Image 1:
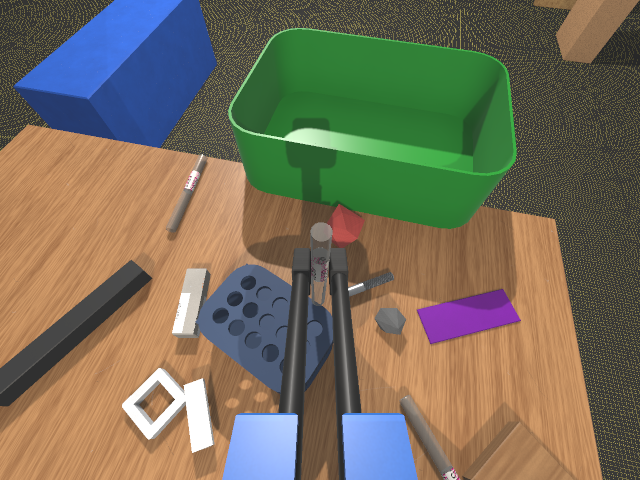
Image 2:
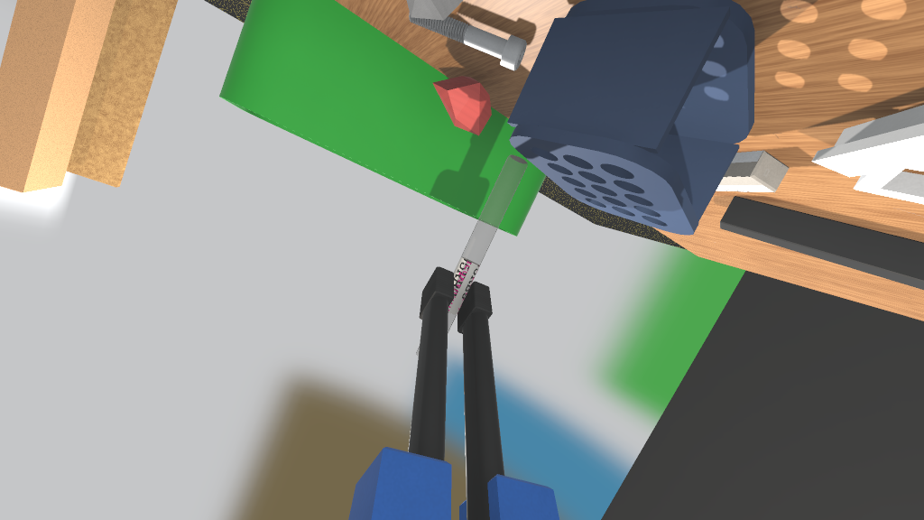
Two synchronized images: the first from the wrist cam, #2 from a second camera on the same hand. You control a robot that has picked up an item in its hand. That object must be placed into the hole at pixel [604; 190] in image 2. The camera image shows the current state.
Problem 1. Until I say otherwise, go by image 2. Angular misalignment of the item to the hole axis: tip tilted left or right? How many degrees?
0°
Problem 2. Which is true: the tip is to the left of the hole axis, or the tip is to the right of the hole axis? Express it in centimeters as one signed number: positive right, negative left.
-3.75
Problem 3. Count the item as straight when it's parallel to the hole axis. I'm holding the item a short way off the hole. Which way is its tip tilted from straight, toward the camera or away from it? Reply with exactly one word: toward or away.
away
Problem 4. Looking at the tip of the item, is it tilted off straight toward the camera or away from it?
Away
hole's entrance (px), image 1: (267, 321)
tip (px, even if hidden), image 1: (318, 299)
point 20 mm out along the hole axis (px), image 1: (262, 313)
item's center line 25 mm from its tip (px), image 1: (318, 288)
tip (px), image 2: (518, 159)
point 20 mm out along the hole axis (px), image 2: (581, 234)
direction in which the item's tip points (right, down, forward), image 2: [0.42, -0.90, -0.10]
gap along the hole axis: 0.20 cm
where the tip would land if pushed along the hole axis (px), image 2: (520, 155)
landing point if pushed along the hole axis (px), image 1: (318, 300)
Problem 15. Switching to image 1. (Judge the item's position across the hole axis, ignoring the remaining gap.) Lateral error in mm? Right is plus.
37.1 mm
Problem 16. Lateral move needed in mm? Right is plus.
-37.1 mm
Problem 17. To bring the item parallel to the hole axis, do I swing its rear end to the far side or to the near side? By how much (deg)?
far side, 2°
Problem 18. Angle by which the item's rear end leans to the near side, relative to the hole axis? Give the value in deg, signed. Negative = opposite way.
2
